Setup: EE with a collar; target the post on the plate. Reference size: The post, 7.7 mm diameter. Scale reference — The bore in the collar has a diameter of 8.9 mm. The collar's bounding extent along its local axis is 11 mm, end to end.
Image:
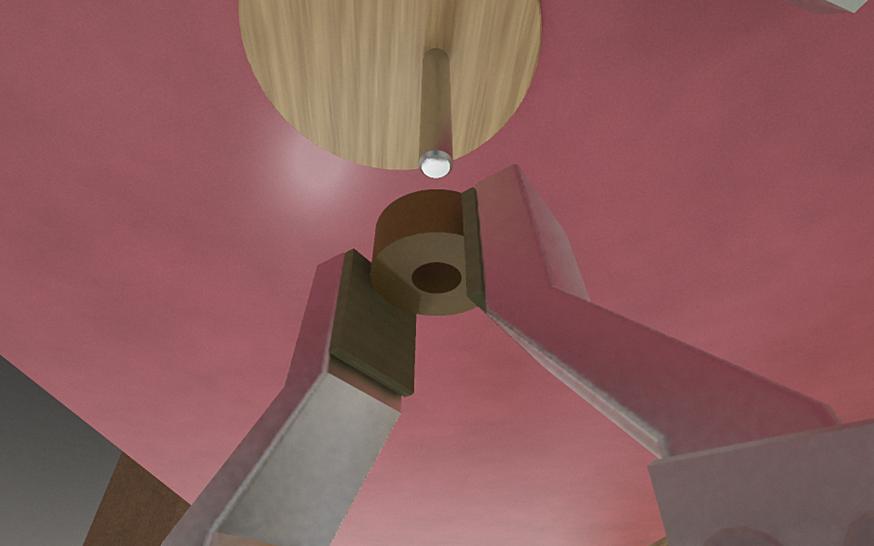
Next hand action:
It's lined up and straight, so guide it straight on.
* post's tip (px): (435, 166)
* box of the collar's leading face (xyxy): [375, 187, 497, 273]
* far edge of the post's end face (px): (435, 177)
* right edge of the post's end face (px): (449, 166)
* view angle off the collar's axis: 46°
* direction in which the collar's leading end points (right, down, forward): [0.00, -0.76, 0.65]
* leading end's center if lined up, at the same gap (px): (435, 234)
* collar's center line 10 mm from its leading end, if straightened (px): (436, 275)
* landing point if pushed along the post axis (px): (436, 167)
